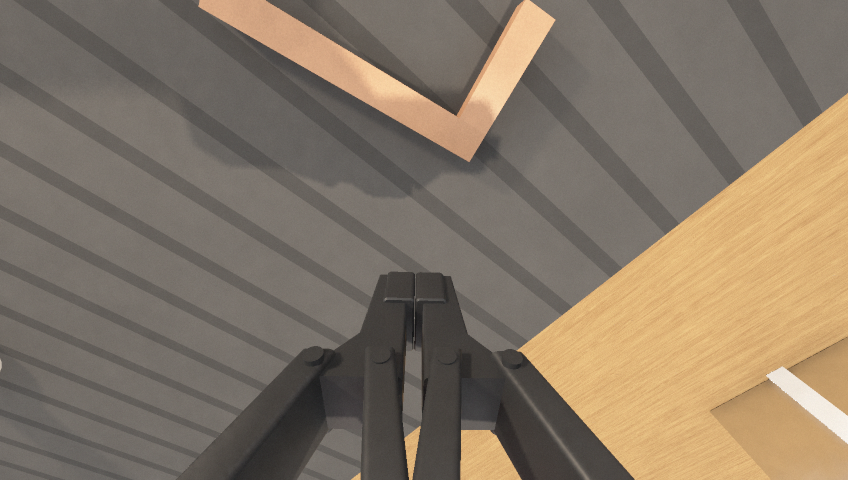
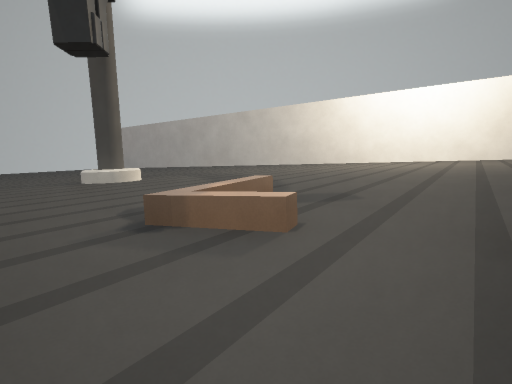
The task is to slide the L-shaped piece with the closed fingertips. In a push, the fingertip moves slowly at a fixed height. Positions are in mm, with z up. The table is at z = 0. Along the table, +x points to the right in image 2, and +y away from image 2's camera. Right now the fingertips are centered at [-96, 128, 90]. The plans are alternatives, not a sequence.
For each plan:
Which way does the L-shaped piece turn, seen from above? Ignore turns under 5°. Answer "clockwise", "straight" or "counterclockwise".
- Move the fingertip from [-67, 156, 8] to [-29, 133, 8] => counterclockwise
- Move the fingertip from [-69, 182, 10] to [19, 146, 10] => clockwise
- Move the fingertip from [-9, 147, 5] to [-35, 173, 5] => counterclockwise
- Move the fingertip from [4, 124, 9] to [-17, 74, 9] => clockwise
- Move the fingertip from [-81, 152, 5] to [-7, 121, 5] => counterclockwise
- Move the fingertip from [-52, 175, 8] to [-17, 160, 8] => clockwise
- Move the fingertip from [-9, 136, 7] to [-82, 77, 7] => clockwise
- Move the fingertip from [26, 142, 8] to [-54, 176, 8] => counterclockwise
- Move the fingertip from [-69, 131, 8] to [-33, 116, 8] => counterclockwise
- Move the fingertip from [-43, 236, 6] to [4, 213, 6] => clockwise
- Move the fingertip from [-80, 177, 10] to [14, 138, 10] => clockwise
